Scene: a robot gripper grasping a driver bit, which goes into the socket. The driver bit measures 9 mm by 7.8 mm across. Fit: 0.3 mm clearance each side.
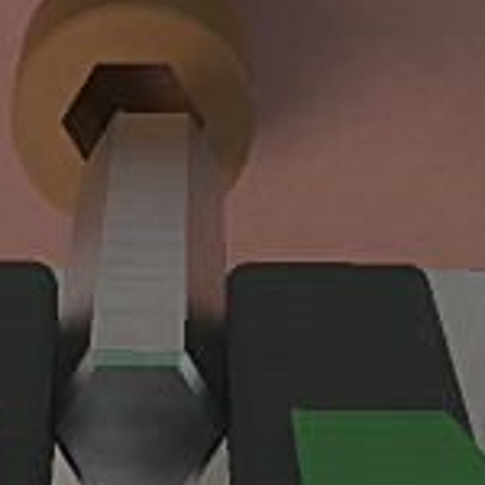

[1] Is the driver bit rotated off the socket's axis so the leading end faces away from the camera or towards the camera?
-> Away
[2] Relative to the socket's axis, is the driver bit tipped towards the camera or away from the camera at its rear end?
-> Towards
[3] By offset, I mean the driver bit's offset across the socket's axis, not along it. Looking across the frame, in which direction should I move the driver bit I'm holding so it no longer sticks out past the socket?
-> To the left.
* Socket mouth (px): (132, 122)
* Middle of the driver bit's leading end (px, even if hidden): (152, 168)
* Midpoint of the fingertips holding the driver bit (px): (140, 336)
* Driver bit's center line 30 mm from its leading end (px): (140, 361)
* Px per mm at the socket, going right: 15.1
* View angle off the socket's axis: 20°
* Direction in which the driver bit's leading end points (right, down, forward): [0.07, -0.23, 0.97]
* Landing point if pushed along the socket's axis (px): (152, 135)
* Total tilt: 2°
